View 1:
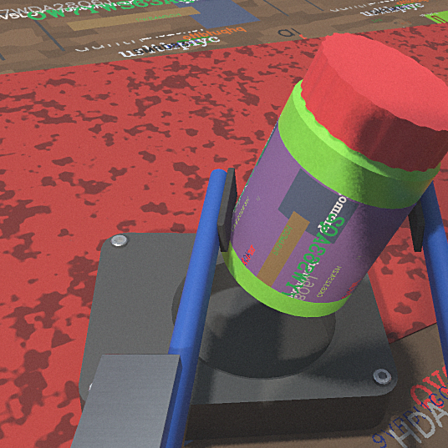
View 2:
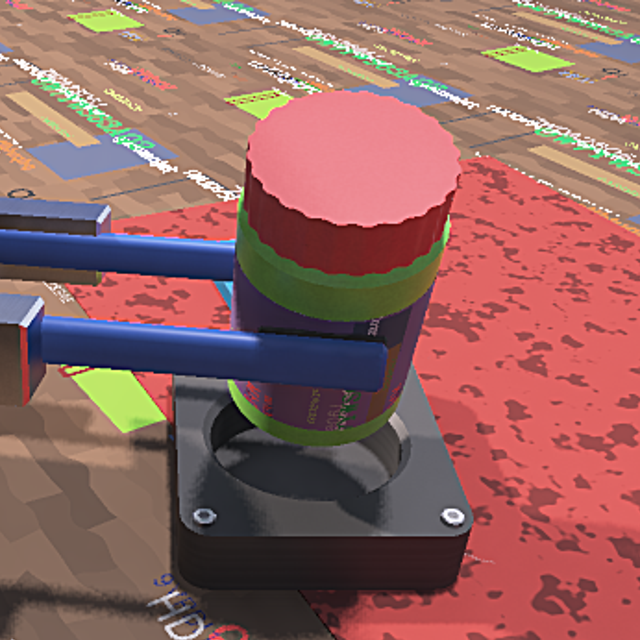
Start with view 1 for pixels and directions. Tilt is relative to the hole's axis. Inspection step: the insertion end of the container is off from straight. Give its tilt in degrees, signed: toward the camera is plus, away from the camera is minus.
2°

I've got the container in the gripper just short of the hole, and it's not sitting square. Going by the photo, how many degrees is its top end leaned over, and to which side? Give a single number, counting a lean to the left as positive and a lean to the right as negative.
-17°

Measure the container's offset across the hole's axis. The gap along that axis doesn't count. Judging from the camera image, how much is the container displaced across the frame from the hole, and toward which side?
5.9 mm toward the right

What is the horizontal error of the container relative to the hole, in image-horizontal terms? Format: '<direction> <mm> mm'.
right 5.9 mm
